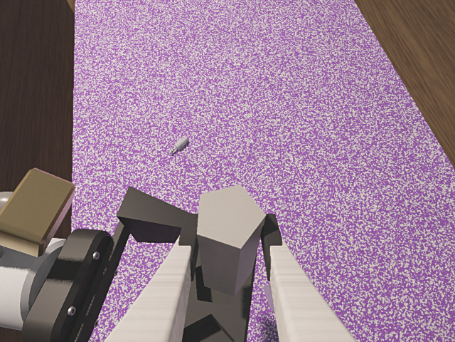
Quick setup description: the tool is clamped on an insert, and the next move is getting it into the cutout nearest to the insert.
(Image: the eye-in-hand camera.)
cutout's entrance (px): [217, 280]
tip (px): [226, 270]
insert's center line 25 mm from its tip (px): [227, 252]
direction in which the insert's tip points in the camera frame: [-0.03, 0.59, 0.81]
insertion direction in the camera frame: [0.01, 0.62, 0.79]
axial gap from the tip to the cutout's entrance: 26 mm
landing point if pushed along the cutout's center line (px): [227, 286]
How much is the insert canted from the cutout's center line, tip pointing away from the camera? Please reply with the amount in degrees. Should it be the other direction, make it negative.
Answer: 1.9
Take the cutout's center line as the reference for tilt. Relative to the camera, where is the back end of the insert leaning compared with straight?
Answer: Toward the camera
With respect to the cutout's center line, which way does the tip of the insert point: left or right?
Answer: left
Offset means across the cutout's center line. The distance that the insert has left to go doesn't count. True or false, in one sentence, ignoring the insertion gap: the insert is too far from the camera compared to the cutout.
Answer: False, it is not too far from the camera.
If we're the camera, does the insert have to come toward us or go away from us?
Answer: away from us
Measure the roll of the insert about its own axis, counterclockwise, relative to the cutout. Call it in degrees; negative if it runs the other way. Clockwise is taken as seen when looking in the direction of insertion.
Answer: -9.1
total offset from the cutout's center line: 7 mm
